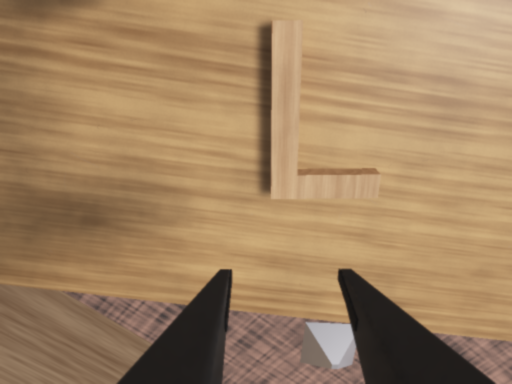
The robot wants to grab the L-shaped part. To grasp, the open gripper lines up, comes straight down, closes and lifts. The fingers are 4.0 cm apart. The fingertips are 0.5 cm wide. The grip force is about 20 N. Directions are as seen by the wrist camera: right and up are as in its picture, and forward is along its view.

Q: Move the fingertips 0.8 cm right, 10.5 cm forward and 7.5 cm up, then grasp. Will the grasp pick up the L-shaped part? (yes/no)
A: yes

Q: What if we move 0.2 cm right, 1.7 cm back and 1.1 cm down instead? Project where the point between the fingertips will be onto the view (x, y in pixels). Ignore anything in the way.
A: (293, 318)

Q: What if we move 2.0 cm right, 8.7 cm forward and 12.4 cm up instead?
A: (305, 42)

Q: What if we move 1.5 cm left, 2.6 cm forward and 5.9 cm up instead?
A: (248, 131)

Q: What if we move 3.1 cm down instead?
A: (283, 354)
